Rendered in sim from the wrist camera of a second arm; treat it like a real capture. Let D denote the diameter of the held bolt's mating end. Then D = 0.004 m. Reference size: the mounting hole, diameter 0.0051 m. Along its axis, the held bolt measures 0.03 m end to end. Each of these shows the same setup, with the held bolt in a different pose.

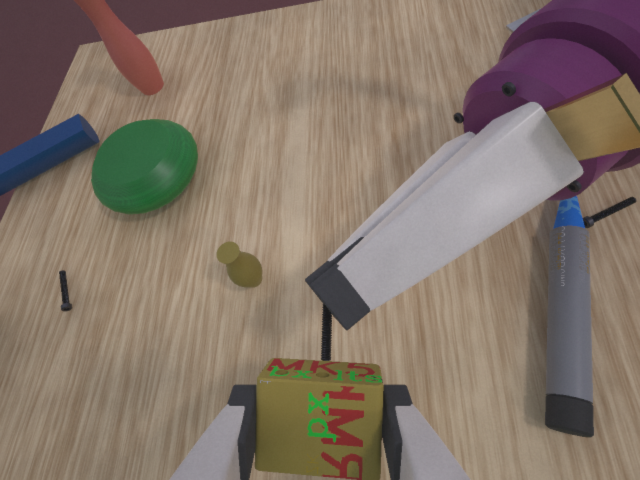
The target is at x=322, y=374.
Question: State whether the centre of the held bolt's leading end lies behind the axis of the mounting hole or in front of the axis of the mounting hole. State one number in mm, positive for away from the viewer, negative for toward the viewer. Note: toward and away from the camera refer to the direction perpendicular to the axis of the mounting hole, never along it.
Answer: 0.5
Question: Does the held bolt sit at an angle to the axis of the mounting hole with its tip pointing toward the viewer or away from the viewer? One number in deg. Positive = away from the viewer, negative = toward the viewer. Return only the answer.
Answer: 0.0
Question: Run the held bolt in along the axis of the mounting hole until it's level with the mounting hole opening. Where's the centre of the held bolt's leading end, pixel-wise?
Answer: x=325, y=374
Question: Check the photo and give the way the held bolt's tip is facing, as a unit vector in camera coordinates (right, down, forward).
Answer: [-0.03, 1.00, 0.01]

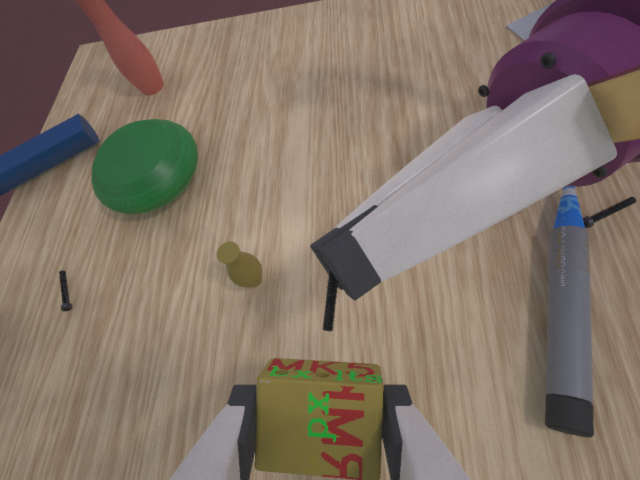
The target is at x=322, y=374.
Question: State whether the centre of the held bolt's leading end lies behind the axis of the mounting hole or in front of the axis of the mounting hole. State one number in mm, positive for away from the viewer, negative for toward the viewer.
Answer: -6.0
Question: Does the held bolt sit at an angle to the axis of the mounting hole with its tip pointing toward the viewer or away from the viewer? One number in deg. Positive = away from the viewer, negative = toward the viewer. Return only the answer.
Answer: 2.8
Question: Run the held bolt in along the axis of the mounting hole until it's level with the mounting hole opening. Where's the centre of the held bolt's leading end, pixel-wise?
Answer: x=326, y=381
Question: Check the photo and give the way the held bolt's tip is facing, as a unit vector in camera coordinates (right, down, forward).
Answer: [-0.11, 0.99, 0.06]

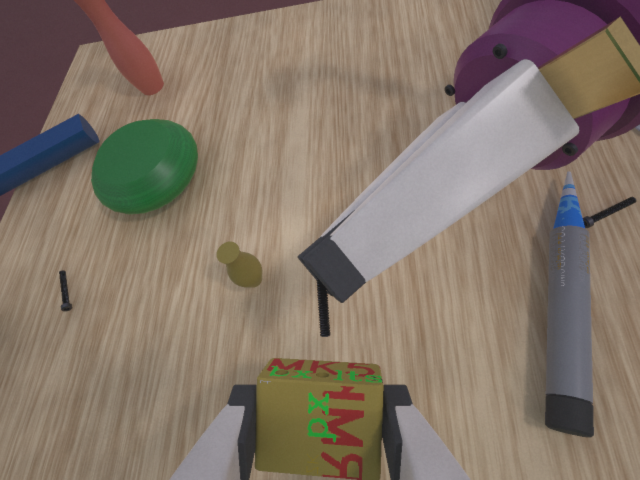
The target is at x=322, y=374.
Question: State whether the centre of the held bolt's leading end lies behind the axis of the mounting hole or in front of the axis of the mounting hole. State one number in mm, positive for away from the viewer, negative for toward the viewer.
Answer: -3.6
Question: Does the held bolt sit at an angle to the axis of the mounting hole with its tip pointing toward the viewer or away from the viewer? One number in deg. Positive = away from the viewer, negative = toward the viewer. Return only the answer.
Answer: 1.6
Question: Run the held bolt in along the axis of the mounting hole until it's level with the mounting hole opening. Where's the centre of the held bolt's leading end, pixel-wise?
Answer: x=324, y=378
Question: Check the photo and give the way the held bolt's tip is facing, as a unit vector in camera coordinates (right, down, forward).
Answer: [0.07, 1.00, 0.04]

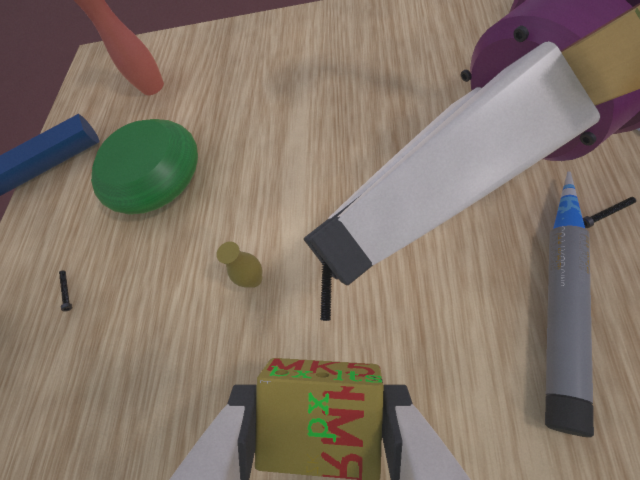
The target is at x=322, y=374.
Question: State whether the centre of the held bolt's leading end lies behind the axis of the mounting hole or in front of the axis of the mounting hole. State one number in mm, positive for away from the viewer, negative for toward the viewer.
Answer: -6.5
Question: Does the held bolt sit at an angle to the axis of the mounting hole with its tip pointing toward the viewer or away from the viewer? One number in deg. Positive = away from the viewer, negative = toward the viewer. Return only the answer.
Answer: -0.3
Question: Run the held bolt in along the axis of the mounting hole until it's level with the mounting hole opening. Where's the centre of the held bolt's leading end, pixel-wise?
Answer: x=323, y=381
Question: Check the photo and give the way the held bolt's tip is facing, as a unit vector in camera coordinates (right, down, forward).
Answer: [-0.03, 1.00, 0.01]

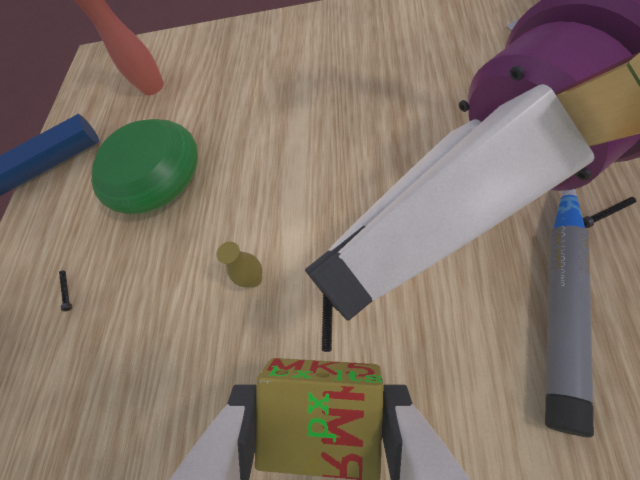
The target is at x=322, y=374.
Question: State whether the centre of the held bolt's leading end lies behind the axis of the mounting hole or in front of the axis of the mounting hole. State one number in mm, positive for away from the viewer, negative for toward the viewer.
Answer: -2.6
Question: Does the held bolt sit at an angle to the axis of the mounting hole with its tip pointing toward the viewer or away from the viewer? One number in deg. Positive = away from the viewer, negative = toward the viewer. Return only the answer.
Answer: 2.5
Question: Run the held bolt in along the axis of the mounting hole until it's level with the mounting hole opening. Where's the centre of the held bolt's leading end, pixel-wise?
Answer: x=325, y=377
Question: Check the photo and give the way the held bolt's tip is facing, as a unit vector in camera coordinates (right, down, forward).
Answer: [-0.02, 1.00, 0.06]

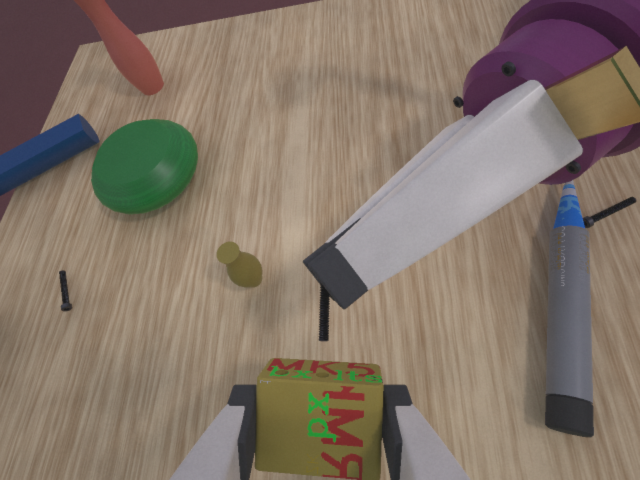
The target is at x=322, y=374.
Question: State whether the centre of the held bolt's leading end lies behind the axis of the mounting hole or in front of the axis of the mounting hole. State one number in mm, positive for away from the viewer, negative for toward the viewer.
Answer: 0.0
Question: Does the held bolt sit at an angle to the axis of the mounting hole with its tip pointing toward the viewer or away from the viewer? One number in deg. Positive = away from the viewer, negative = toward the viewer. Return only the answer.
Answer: 0.0
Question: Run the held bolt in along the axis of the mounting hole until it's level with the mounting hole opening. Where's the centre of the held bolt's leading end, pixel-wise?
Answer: x=322, y=374
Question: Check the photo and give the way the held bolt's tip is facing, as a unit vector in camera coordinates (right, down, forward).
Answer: [-0.03, 1.00, 0.01]

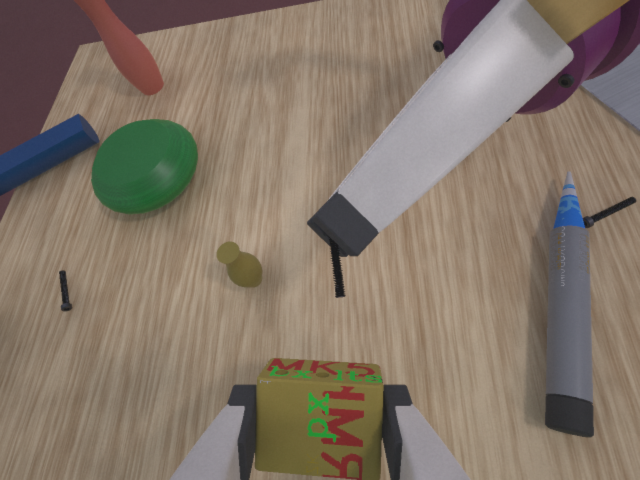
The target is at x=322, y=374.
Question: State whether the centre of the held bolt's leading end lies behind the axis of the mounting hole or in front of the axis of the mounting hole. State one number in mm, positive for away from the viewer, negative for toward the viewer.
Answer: -5.8
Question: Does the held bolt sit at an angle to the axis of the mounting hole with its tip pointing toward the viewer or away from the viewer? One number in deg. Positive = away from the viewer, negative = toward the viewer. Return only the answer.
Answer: -2.4
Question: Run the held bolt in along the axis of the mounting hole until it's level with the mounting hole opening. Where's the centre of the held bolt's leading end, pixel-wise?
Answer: x=338, y=381
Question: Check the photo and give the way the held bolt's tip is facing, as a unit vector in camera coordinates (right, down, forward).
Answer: [0.12, 0.99, -0.03]
